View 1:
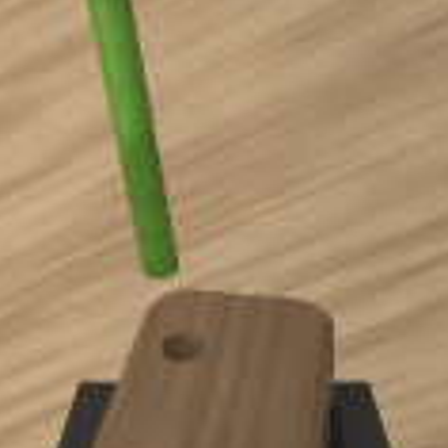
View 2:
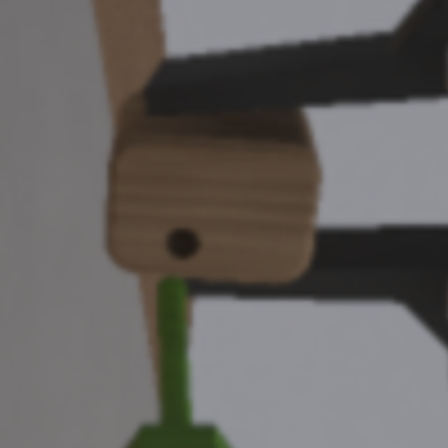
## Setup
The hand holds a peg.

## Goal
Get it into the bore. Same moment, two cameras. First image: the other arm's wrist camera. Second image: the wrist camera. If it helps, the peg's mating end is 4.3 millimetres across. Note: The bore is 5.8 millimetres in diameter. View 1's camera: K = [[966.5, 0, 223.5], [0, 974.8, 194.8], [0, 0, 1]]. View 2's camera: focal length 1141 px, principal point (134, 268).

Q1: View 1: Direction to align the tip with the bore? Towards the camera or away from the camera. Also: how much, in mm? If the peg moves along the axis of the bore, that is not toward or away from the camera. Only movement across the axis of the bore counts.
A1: towards, 2 mm

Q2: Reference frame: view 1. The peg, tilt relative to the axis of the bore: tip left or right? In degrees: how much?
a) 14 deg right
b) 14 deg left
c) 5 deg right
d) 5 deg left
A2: c

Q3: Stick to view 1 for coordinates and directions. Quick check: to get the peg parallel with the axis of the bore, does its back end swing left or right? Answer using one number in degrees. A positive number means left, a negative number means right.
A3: -5

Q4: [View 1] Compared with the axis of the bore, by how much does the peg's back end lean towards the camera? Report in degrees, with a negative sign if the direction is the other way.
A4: 1
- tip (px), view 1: (161, 268)
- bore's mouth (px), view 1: (184, 346)
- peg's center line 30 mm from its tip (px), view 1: (115, 33)
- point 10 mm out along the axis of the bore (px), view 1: (179, 280)
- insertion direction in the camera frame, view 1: [0.03, 0.85, 0.52]
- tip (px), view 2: (170, 287)
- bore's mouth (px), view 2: (182, 243)
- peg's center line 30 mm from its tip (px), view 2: (175, 411)
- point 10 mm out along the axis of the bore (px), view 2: (182, 272)
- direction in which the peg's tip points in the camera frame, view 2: [0.01, -0.53, 0.85]
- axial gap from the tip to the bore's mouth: 10 mm
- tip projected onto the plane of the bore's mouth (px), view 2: (172, 257)
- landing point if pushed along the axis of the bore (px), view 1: (166, 336)

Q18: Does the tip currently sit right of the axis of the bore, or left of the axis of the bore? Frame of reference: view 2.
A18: left
